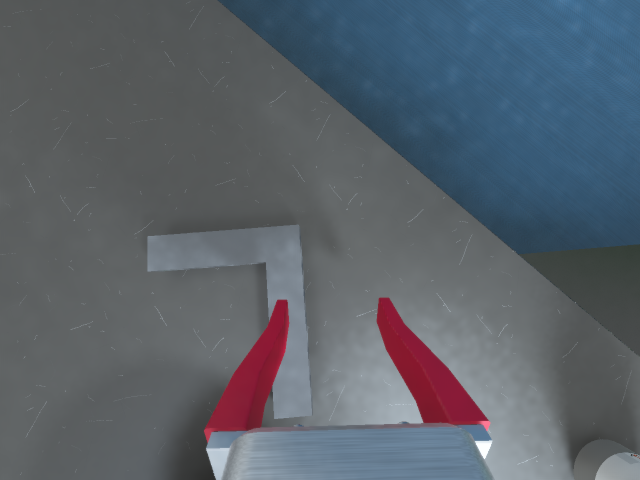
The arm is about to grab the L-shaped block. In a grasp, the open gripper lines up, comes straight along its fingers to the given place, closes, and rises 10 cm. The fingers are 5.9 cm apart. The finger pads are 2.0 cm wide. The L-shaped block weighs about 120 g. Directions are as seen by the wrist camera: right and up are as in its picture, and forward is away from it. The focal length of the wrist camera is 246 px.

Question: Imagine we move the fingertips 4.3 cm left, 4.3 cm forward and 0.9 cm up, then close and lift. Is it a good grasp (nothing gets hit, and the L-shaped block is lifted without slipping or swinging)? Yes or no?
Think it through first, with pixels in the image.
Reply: Open fingertips: (243, 285) and (314, 284)
Their height above the table: 0.9 cm
Way in: clear.
The fingers overlap it by 1.7 cm from their tips.
Width at the pads: 2.9 cm
Once gripped, the pads press on it head-on.
Weight: about 120 g
Center of mass: (257, 289)
The pads can hold that.
Answer: Yes
